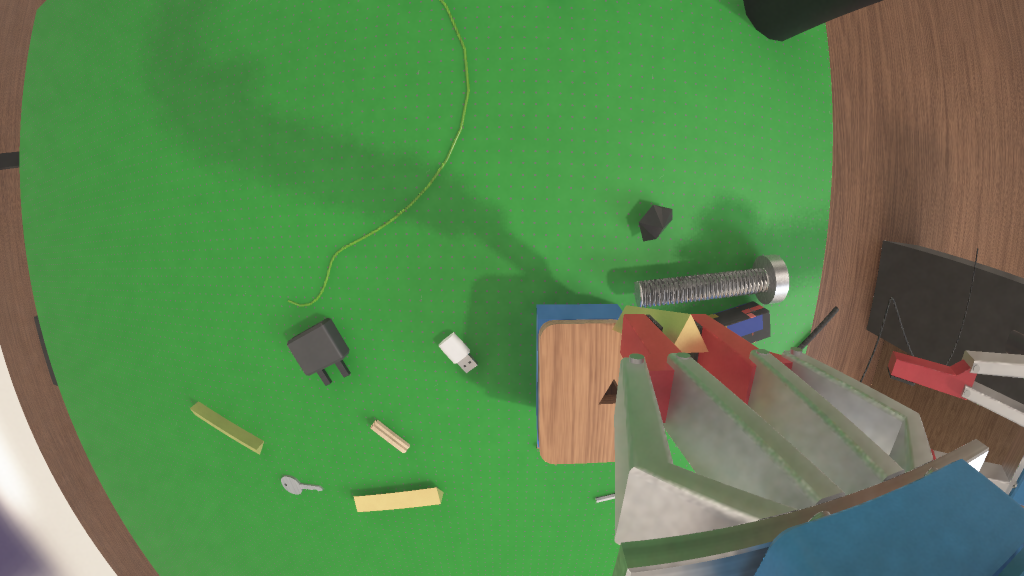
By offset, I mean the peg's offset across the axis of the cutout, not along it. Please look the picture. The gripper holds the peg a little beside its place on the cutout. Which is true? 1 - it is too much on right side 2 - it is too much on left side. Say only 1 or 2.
1
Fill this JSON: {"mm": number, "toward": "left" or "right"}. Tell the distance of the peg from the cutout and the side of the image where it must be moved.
{"mm": 5.4, "toward": "left"}
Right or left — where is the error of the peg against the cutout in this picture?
Right
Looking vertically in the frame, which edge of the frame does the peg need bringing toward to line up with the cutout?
The bottom edge
